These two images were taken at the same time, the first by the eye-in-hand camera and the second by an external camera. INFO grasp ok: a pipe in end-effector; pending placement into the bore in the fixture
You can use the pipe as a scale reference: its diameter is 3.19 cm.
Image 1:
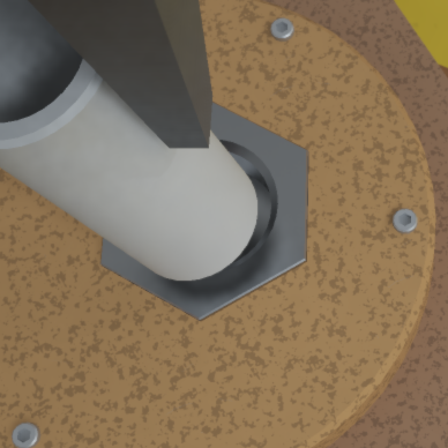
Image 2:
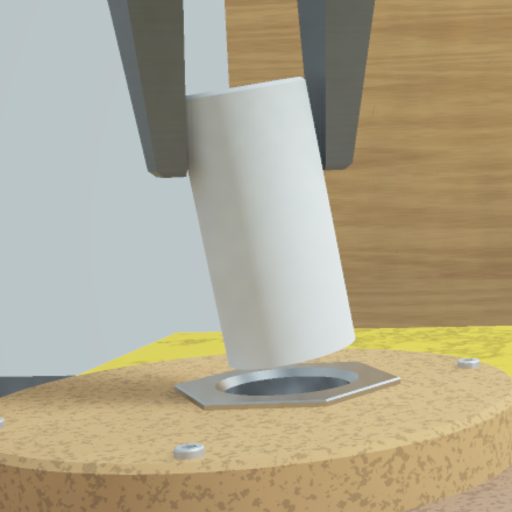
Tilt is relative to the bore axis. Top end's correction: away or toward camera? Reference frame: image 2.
away

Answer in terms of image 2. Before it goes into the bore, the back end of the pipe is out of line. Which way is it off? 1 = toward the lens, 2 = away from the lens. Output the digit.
1

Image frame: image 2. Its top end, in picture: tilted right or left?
left

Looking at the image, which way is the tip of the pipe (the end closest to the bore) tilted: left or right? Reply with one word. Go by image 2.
right

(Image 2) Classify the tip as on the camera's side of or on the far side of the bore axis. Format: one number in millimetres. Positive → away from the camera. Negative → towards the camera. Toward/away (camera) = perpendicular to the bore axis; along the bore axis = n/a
-6.1

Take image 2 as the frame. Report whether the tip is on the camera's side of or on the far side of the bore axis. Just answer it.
Camera's side
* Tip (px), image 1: [192, 215]
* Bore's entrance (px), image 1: [205, 205]
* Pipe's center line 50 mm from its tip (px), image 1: [75, 108]
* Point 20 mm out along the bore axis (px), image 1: [182, 170]
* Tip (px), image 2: [292, 350]
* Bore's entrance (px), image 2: [287, 380]
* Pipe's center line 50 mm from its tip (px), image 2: [253, 155]
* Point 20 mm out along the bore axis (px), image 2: [283, 303]
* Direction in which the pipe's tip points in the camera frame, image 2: [0.16, 0.98, 0.15]
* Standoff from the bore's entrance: 8.7 mm
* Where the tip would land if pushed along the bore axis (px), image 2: [294, 384]
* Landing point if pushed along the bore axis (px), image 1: [202, 229]
